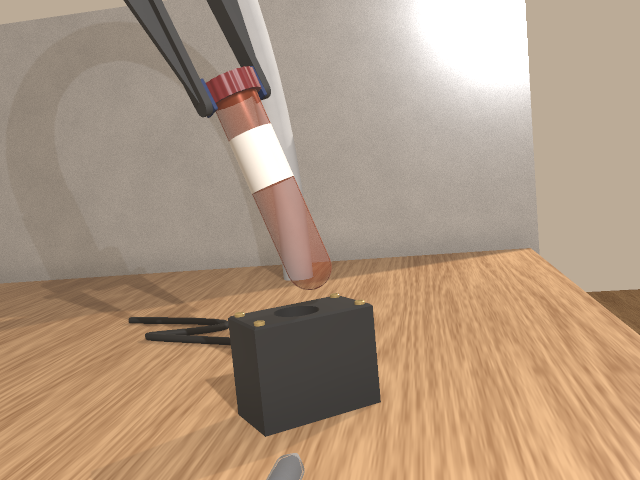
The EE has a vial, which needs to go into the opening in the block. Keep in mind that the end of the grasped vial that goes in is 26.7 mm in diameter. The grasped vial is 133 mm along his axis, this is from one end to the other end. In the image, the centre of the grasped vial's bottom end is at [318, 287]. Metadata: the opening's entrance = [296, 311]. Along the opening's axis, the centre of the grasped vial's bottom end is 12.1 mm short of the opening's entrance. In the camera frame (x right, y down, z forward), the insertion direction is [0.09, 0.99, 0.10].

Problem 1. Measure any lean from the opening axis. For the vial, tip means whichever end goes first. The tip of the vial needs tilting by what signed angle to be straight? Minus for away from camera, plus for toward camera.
-3°
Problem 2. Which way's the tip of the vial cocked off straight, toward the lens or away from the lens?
Toward
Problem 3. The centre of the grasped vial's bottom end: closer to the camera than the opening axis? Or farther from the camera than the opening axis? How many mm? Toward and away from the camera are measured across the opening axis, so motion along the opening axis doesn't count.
Hard to tell from this view: somewhere between 4.0 mm closer and 8.0 mm farther. I'd look again from closer, or from another side.
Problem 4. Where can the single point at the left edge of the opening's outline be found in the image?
[273, 313]
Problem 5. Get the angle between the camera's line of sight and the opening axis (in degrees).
77°
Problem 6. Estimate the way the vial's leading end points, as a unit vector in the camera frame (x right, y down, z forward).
[0.40, 0.91, 0.05]
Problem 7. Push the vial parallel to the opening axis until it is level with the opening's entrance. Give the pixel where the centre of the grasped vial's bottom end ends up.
[319, 307]
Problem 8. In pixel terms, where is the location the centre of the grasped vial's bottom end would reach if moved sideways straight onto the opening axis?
[294, 290]
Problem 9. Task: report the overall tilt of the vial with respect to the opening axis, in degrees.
19°
